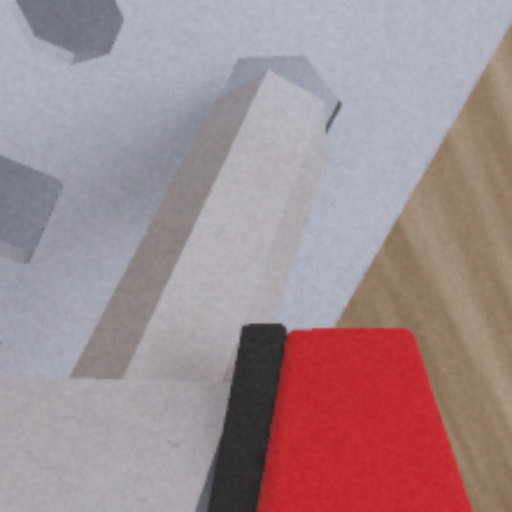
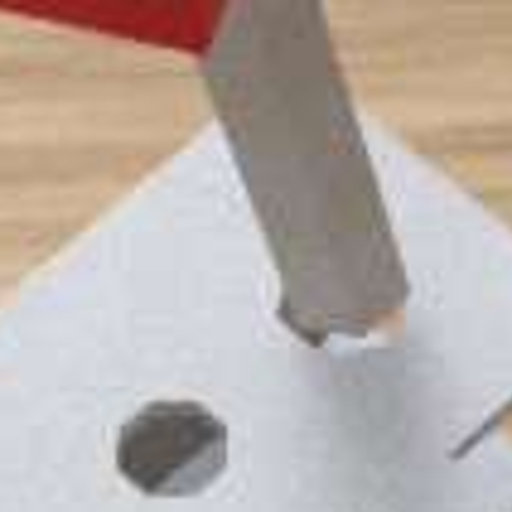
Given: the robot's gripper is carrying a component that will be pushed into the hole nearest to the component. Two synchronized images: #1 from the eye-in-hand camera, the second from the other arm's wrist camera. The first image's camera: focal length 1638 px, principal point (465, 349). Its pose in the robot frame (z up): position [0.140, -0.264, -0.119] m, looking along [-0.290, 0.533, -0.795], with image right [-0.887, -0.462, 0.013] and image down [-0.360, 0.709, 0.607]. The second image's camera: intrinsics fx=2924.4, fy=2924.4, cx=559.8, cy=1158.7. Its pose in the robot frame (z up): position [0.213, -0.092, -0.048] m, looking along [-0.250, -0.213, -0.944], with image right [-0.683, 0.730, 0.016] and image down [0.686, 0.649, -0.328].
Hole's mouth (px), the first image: (277, 107)
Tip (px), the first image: (272, 129)
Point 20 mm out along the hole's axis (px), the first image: (256, 237)
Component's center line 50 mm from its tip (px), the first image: (132, 459)
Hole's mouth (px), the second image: (343, 299)
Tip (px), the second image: (347, 282)
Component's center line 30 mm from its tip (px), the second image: (256, 24)
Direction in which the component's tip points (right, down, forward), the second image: [0.13, 0.30, 0.95]
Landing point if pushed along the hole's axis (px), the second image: (349, 304)
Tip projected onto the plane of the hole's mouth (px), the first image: (274, 113)
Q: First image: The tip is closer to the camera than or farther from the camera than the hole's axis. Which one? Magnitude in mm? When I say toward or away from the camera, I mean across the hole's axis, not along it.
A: Farther, 0.6 mm
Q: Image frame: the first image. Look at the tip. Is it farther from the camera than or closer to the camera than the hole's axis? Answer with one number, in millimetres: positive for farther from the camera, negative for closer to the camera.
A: +0.6
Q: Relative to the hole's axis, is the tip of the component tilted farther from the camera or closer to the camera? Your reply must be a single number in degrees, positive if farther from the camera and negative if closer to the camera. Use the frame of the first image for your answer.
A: +7
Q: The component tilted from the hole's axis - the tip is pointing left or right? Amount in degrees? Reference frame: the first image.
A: Right, 6°
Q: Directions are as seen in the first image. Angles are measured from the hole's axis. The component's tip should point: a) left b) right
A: a
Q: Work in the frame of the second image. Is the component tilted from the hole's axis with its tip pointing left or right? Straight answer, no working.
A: Right
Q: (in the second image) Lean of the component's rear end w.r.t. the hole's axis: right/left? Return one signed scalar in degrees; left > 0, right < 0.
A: +9
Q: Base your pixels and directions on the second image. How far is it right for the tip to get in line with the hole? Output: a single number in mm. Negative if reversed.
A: -0.5
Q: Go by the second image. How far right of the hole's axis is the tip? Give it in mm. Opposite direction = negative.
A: +0.5
